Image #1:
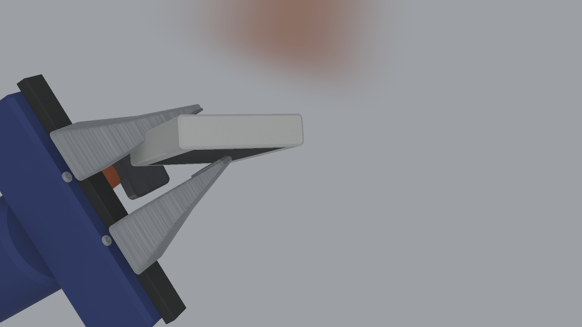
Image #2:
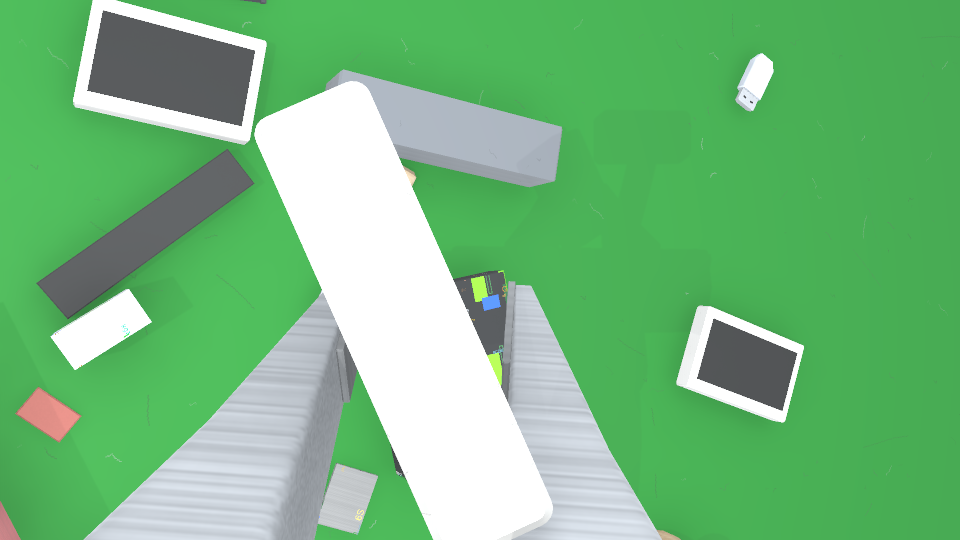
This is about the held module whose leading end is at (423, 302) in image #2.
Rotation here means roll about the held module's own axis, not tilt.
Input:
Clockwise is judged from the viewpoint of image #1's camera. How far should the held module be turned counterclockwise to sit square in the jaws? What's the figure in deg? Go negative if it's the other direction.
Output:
28
